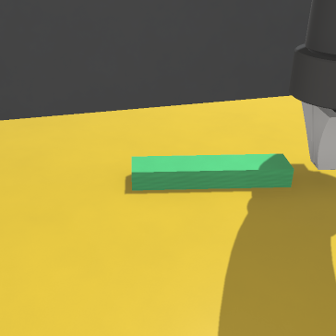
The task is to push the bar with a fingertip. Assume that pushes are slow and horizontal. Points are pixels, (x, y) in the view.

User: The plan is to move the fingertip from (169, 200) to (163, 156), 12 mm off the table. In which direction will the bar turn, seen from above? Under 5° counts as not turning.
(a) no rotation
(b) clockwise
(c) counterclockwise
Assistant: b
